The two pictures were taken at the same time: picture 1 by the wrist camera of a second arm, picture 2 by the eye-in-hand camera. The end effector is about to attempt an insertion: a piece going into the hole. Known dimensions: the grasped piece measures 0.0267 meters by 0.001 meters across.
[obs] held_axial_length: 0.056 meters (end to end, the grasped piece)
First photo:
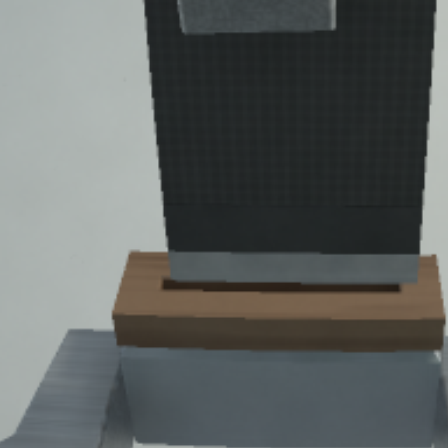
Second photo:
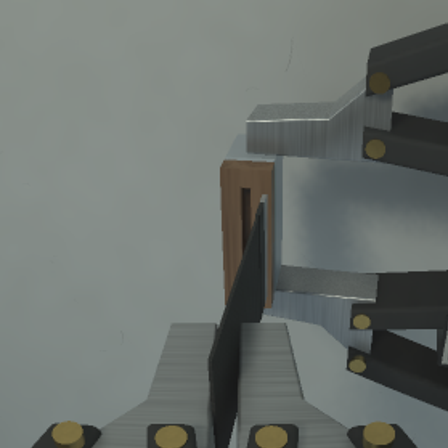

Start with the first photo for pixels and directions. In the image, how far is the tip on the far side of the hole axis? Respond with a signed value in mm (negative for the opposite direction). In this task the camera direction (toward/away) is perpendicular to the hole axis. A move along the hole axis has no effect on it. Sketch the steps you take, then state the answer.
The first photo: tip at x=293, y=279, hole at x=279, y=285
The second photo: tip at x=264, y=247, hole at x=246, y=242
Let g be the gap along the axis, d the offset away from the first photo's camera, and s the offset to the right in the first photo
s ≈ 1.6 mm
In the first photo it looks 0.5 mm out along the axis: 0.77 g + 0.63 d - 0.01 s = 0.5
In the second photo it looks 4.3 mm across the axis (right is positive): -0.94 d - 0.35 s = 4.3
Solving: g = 4.9 mm, d = -5.2 mm
Final answer: -5.2
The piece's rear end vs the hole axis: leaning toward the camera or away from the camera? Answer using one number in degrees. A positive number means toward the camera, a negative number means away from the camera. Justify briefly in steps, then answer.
Tip at x=293, y=279
20 mm back along its center line: x=290, y=118
If it were straight, that would be at x=290, y=118
The difference has a component of 0.0 px toward the camera
At about 5.05 px/mm, that's 0.0 / 5.05 = 0.0 mm
Its rear end leans asin(0.0 / 20) = 0° that way
Final answer: 0
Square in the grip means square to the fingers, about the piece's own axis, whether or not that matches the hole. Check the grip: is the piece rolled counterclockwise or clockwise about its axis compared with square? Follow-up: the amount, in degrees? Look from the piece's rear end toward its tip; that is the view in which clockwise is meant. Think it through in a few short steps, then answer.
Across its tip, its midline runs from x=173, y=277 to x=415, y=280
Square in the fingers, that would run from x=173, y=277 to x=415, y=280
So it's rolled about 0°
Final answer: 0 deg
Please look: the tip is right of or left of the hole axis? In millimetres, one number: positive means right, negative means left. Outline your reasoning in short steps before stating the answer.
Tip at x=293, y=279, hole at x=279, y=285
Gap along the axis ≈ 4.9 mm
Pushed straight in, it lands at x=294, y=313
Its miss has a component of 14.2 px right
Scale that way ≈ 8.82 px/mm
Offset = 14.2 / 8.82 = 1.6 mm
Final answer: 1.6
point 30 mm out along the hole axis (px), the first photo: x=272, y=48
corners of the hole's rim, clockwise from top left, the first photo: x=162, y=276, x=399, y=279, x=400, y=291, x=159, y=288
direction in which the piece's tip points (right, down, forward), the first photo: [-0.01, 0.87, 0.49]
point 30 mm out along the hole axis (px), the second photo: x=221, y=317
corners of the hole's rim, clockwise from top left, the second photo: x=241, y=188, x=250, y=189, x=252, y=291, x=243, y=290
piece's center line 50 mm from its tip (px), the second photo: x=221, y=399
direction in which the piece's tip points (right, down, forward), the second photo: [0.11, -0.39, 0.92]
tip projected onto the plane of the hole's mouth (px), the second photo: x=267, y=236
